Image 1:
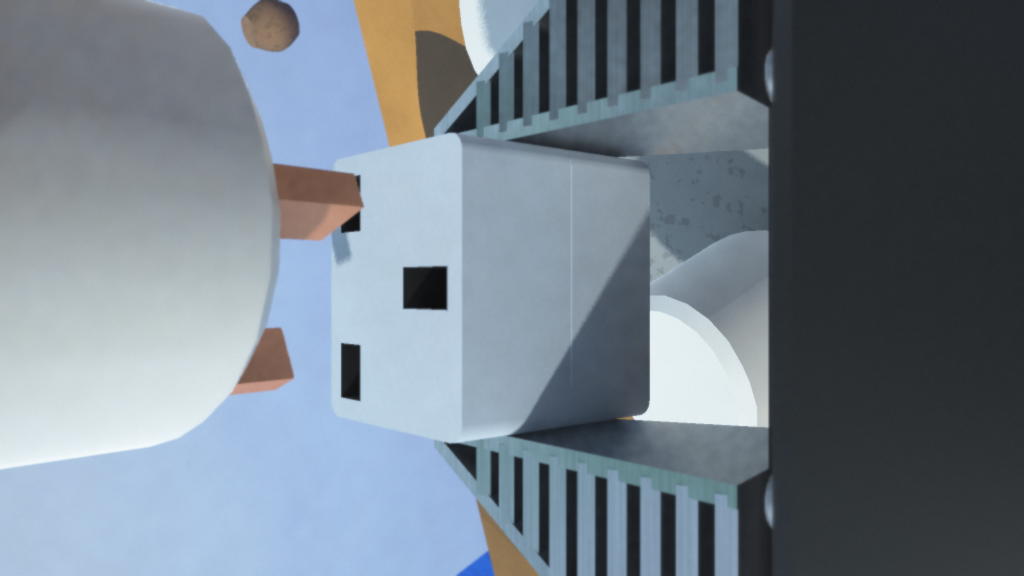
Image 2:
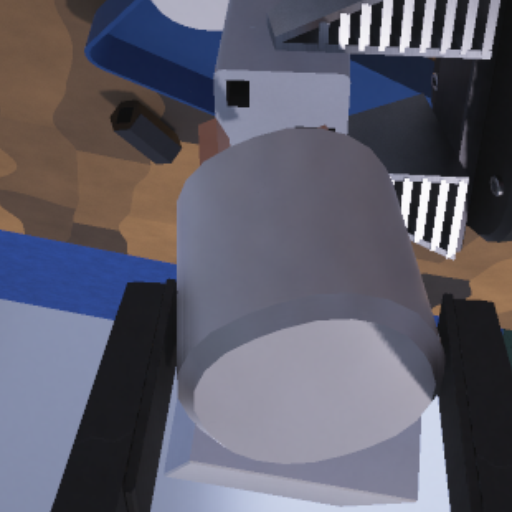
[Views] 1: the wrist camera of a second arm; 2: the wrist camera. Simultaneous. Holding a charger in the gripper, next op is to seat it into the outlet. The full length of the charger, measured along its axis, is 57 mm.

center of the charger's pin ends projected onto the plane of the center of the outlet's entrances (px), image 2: (281, 114)
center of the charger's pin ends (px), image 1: (303, 238)

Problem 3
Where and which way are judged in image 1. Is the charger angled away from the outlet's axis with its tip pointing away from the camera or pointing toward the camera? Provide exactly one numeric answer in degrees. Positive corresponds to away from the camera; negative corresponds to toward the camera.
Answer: +9

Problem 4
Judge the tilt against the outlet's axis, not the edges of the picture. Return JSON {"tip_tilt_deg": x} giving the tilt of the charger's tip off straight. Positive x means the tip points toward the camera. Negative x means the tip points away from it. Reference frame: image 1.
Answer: {"tip_tilt_deg": -9}
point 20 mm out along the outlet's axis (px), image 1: (231, 288)
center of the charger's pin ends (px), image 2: (278, 149)
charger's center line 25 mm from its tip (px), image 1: (74, 227)
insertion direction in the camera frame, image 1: [0.76, 0.00, 0.65]
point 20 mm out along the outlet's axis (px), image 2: (275, 197)
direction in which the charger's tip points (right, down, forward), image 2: [-0.08, -0.57, 0.82]
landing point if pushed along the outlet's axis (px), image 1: (389, 242)
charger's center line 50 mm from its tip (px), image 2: (309, 355)

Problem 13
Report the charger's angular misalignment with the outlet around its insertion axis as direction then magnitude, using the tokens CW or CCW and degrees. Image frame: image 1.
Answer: CCW 24

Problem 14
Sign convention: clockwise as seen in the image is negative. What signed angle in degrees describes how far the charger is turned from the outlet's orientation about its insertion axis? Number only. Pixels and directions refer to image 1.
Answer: 24

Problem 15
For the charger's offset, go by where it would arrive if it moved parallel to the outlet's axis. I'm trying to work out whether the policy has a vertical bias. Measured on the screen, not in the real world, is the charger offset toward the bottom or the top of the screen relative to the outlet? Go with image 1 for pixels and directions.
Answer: Top

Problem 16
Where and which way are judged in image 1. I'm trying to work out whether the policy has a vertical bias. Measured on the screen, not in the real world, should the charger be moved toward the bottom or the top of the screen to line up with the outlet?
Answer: Bottom
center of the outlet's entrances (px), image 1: (389, 288)
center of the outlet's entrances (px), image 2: (281, 134)
